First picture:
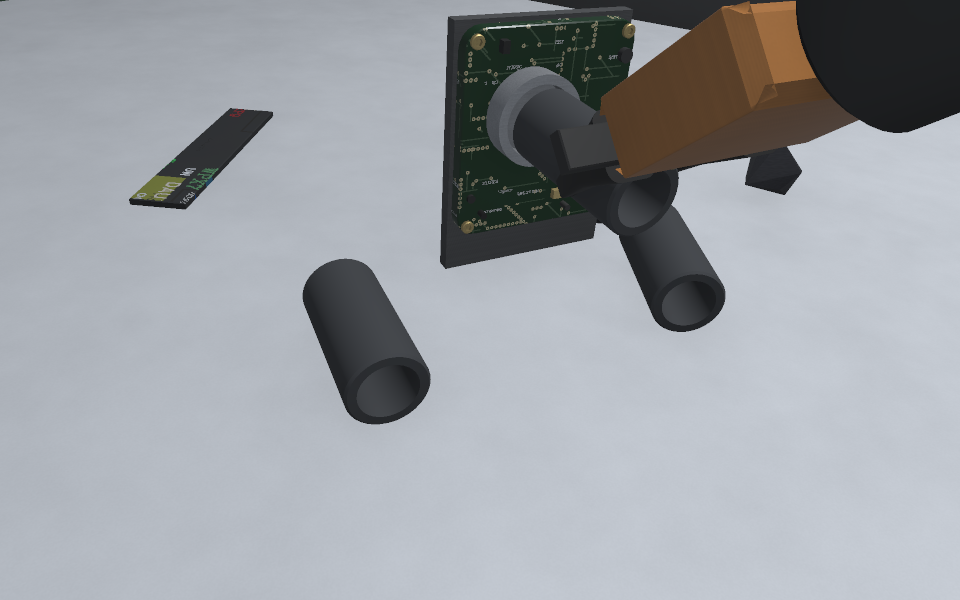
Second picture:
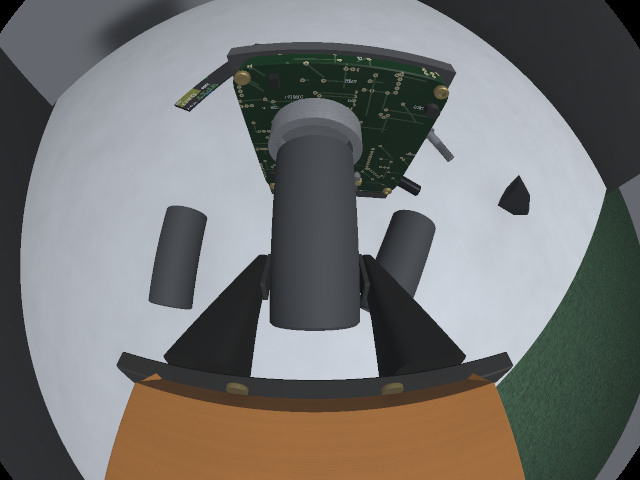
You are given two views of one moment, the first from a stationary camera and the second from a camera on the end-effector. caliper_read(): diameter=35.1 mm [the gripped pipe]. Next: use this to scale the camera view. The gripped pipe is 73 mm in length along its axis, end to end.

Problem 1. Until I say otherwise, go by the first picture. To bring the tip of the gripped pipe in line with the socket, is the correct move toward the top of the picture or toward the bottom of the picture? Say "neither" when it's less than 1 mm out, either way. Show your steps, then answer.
Tip at x=545, y=125, socket at x=540, y=122
Gap along the axis ≈ 4.4 mm
Pushed straight in, it lands at x=540, y=122
Its miss has a component of 0.1 px toward the bottom of the picture
Scale that way ≈ 2.21 px/mm
Offset = 0.1 / 2.21 = 0.0 mm
Answer: neither
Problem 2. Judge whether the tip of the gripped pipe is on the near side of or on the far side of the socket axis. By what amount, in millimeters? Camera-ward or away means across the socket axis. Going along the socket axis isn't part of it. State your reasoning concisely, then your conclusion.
The first picture: tip at x=545, y=125, socket at x=540, y=122
The second picture: tip at x=314, y=158, socket at x=315, y=150
Let g be the gap along the axis, d the offset away from the first picture's camera, and s the offset downward in the first picture
s ≈ 0.0 mm
In the first picture it looks 2.7 mm out along the axis: 0.61 g + 0.79 d = 2.7
In the second picture it looks 0.0 mm across the axis (right is positive): 0.85 d - 0.53 s = 0.0
Solving: g = 4.4 mm, d = 0.0 mm
Answer: 0.0 mm
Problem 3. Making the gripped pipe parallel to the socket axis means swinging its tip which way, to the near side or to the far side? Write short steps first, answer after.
Tip at x=545, y=125
50 mm back along its center line: x=610, y=173
If it were straight, that would be at x=607, y=167
The difference has a component of 5.6 px to the far side
At about 1.73 px/mm, that's 5.6 / 1.73 = 3.2 mm
Its back end leans asin(3.2 / 50) = 4° that way, so its tip points to the near side
Answer: far side
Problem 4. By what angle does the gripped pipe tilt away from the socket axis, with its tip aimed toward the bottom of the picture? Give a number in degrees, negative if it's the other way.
-2
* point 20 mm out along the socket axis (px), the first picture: x=563, y=137
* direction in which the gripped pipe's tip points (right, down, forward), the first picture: [-0.46, -0.57, 0.68]
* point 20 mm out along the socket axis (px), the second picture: x=313, y=187
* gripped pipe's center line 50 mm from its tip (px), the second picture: x=314, y=267
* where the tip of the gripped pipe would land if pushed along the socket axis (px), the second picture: x=315, y=150
